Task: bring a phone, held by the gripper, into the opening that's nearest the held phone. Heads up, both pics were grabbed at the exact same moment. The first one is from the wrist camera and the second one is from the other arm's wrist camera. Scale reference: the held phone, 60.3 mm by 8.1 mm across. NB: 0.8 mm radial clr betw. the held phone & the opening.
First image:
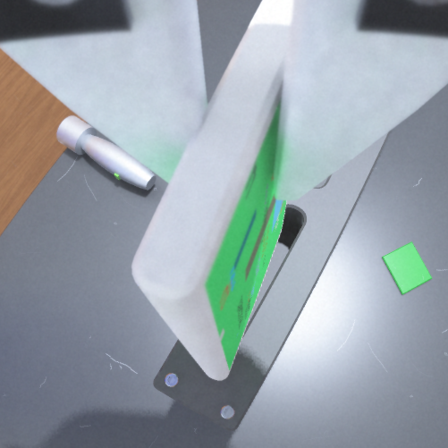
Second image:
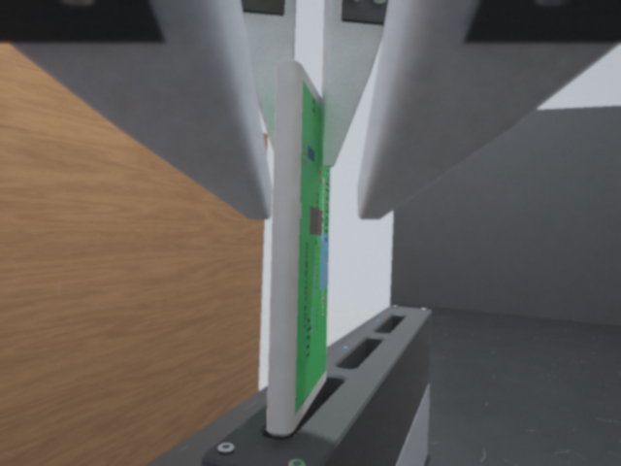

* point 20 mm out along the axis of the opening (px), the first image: [258, 265]
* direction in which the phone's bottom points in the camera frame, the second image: [-0.02, 1.00, -0.04]

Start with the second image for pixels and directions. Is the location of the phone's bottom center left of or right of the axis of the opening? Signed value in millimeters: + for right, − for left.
-2.9

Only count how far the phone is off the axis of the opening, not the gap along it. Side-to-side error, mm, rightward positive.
-2.9 mm

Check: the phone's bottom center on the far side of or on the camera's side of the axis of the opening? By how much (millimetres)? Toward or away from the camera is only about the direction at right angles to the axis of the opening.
camera's side, 6.5 mm

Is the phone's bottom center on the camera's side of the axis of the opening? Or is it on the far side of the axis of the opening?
camera's side
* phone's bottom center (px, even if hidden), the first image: [245, 296]
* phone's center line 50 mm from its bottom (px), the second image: [304, 258]
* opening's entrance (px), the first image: [256, 280]
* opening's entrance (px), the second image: [309, 401]
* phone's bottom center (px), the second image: [301, 403]

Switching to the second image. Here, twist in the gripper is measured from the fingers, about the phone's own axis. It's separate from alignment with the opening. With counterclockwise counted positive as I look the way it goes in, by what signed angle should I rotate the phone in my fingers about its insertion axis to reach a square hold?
20°
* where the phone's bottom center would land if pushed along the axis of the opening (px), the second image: [300, 408]

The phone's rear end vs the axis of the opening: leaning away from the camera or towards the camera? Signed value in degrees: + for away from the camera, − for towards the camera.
+3
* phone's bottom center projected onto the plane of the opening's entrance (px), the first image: [245, 297]

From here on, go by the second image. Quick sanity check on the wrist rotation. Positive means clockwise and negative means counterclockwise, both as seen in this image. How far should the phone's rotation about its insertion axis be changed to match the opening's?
9°

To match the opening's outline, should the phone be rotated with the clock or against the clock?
with
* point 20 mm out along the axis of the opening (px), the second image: [311, 345]
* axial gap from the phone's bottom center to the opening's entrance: 1.7 mm

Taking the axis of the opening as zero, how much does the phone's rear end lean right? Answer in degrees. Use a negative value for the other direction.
-1

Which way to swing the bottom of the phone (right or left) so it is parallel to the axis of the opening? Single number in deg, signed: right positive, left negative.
-1
